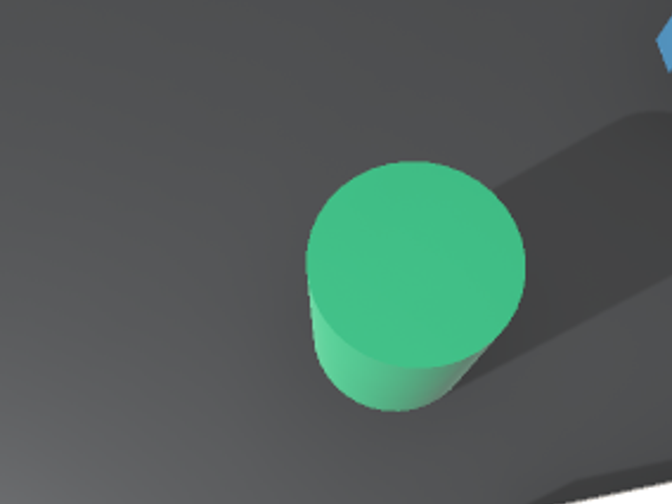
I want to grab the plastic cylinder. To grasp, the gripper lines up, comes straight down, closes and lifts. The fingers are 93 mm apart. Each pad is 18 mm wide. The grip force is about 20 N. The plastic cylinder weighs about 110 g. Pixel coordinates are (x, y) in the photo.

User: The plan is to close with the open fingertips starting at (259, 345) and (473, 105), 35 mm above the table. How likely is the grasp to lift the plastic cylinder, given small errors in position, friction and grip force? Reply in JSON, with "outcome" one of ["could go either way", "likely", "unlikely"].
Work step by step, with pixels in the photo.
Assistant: Way in: clear.
The fingers overlap it by 28 mm from their tips.
They meet a corner or a slope.
That's too steep for friction to hold.
Answer: {"outcome": "unlikely"}
